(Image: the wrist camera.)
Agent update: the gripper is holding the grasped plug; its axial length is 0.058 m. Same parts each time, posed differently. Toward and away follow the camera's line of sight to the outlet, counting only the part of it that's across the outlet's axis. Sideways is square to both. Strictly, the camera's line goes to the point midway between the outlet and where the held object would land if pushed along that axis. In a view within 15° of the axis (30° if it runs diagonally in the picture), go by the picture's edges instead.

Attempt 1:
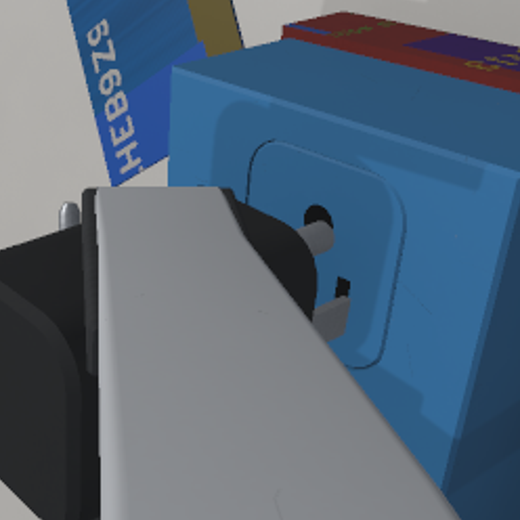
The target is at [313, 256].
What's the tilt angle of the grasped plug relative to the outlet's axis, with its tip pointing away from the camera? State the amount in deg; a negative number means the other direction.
0
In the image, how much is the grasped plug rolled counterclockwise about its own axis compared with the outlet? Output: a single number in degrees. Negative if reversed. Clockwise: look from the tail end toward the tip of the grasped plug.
-2
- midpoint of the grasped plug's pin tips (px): [318, 269]
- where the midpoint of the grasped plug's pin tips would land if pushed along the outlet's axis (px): [330, 264]
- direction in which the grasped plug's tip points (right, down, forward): [0.81, -0.33, 0.49]

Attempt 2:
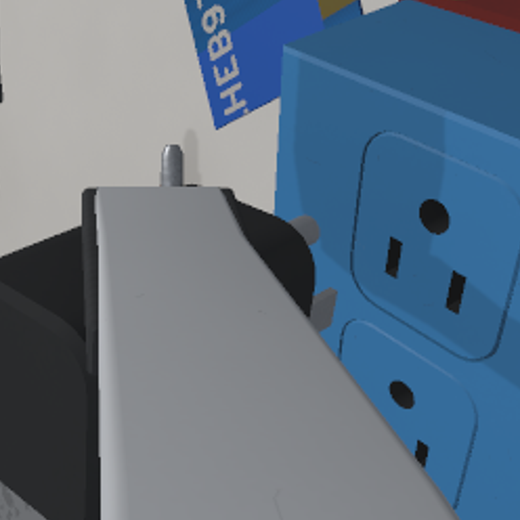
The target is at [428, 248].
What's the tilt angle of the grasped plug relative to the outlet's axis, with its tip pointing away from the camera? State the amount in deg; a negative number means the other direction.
12
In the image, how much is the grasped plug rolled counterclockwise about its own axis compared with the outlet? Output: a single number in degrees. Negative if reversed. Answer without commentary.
2
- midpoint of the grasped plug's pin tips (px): [303, 262]
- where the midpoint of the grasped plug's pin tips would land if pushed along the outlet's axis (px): [384, 222]
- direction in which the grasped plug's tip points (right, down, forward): [0.75, -0.36, 0.55]

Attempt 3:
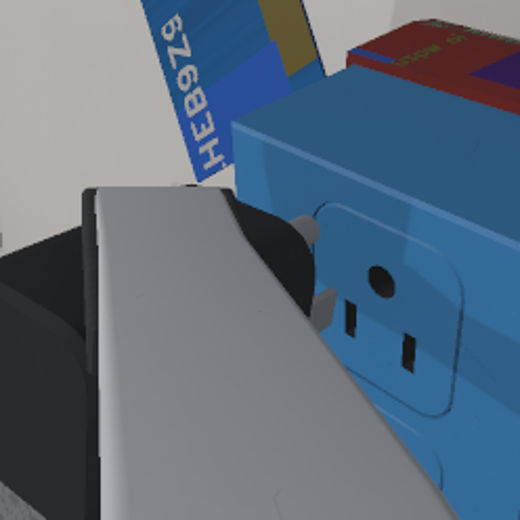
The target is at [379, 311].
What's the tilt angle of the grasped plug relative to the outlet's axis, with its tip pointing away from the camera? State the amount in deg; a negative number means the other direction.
14
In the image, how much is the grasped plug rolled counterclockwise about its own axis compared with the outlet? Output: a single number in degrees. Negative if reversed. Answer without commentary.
-2
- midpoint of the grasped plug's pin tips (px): [303, 262]
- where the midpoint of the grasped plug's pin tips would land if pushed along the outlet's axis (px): [350, 236]
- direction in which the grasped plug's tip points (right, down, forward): [0.75, -0.36, 0.55]

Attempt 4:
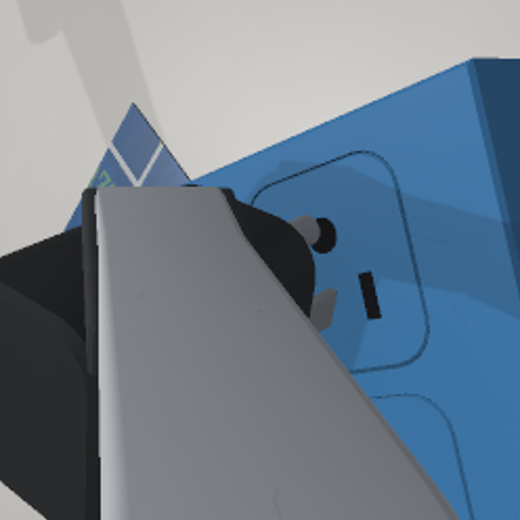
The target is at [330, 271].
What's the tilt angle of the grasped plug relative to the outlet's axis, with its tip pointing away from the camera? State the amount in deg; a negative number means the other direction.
1
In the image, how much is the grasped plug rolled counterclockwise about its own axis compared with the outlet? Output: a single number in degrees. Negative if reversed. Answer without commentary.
-35
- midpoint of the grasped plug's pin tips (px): [303, 262]
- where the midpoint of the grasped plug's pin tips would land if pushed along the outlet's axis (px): [319, 259]
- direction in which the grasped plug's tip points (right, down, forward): [0.75, -0.36, 0.55]

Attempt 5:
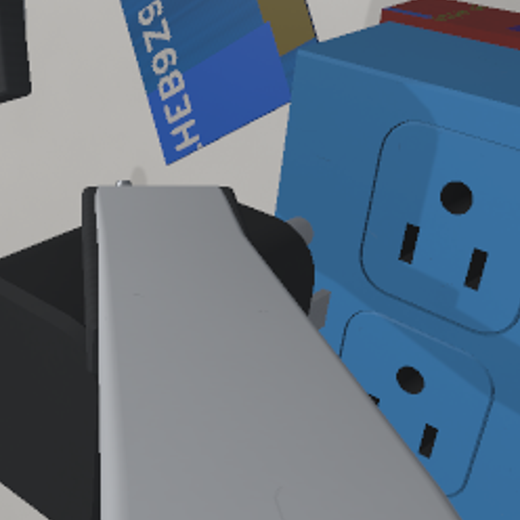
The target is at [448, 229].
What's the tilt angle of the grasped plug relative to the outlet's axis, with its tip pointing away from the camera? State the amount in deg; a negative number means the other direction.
2
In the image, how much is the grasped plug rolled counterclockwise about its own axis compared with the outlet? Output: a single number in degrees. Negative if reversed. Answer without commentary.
0
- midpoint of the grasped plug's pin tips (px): [296, 264]
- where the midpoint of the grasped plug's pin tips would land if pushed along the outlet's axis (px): [399, 211]
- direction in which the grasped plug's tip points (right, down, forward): [0.73, -0.36, 0.58]

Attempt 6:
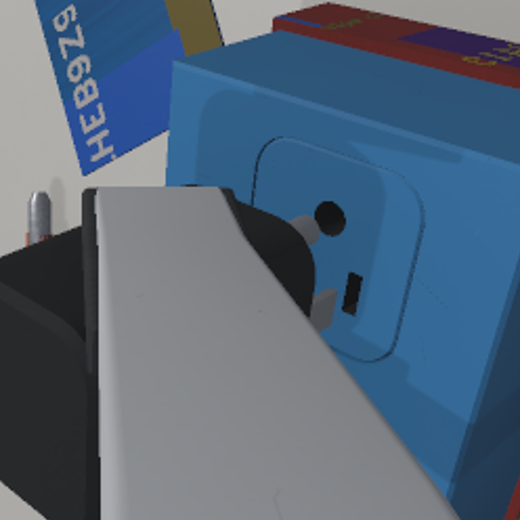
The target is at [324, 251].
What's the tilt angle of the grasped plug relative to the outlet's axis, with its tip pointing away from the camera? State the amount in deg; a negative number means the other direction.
0
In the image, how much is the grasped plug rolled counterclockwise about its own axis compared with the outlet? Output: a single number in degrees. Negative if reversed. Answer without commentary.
0
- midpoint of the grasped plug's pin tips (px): [303, 262]
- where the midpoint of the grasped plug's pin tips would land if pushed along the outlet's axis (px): [324, 251]
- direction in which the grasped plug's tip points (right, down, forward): [0.75, -0.36, 0.55]

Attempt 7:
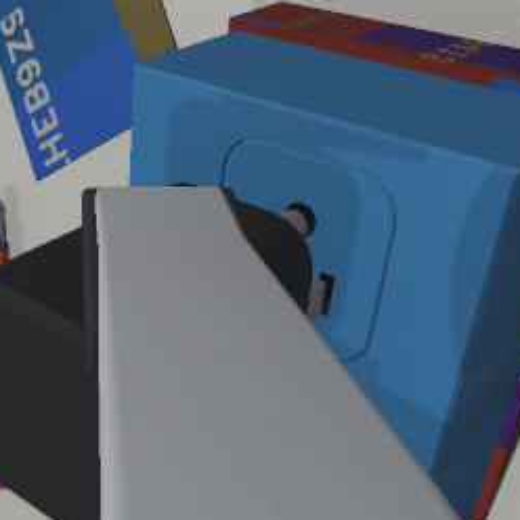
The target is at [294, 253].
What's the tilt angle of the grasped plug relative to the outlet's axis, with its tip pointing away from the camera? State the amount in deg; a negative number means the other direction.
0
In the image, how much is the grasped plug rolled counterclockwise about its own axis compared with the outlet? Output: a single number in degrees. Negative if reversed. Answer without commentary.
0
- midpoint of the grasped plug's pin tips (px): [290, 256]
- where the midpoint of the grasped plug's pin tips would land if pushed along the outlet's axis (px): [294, 253]
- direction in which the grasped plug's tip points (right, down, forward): [0.70, -0.40, 0.59]

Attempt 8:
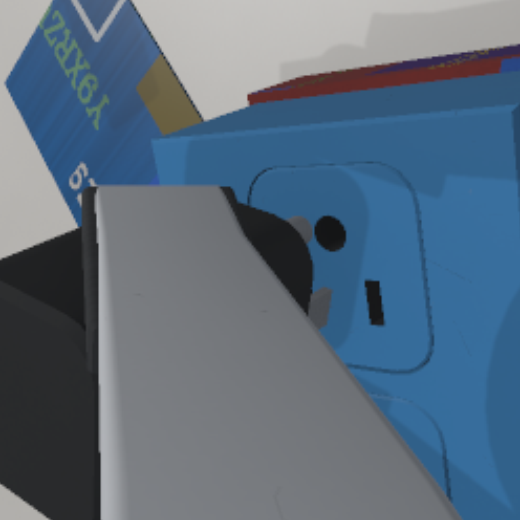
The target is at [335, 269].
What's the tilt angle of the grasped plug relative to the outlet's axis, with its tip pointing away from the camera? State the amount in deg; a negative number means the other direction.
2
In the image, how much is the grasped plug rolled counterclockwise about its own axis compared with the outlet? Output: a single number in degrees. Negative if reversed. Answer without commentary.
-18
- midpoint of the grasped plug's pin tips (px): [297, 263]
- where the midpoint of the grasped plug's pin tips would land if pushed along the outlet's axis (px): [305, 258]
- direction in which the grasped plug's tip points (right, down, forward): [0.73, -0.37, 0.58]
